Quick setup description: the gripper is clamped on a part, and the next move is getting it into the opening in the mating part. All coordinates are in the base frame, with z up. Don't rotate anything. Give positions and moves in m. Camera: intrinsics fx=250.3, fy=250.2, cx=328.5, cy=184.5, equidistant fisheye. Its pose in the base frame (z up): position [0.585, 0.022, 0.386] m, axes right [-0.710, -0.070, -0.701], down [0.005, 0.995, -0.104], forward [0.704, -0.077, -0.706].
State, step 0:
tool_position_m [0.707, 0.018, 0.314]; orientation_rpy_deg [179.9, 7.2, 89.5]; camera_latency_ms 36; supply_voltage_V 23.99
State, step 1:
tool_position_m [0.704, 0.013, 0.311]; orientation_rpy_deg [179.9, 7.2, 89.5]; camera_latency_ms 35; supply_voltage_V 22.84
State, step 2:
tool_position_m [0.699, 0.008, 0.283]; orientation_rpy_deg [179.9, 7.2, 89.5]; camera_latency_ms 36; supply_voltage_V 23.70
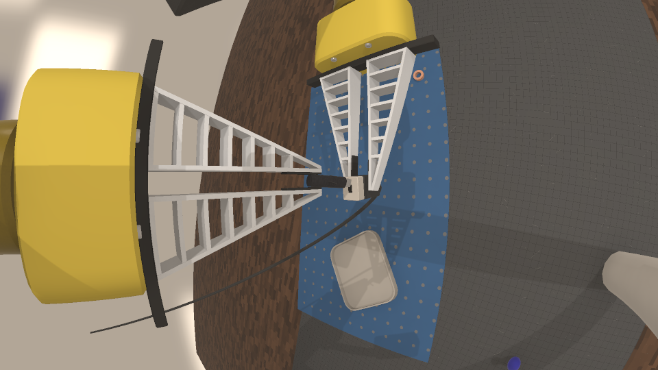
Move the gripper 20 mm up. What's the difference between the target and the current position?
[0.000, 0.000, 0.020]
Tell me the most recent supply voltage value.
23.70 V
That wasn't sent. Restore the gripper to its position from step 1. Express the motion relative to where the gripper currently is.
[0.005, 0.005, 0.028]
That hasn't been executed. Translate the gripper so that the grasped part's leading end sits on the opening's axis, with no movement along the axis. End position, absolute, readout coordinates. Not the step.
[0.699, 0.012, 0.282]
